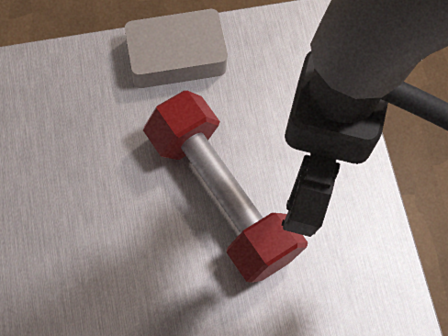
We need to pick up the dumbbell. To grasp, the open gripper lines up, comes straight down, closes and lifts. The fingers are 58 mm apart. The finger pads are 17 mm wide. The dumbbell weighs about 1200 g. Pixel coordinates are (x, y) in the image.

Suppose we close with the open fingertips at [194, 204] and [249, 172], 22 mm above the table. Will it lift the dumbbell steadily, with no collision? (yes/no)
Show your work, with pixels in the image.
Way in: clear.
The fingers overlap it by 17 mm from their tips.
Width at the pads: 24 mm
Once gripped, the pads press on it head-on.
Weight: about 1200 g
Center of mass: [223, 184], 1 mm horizontally from the middle of where it's gripped
The pads can hold that.
Answer: yes
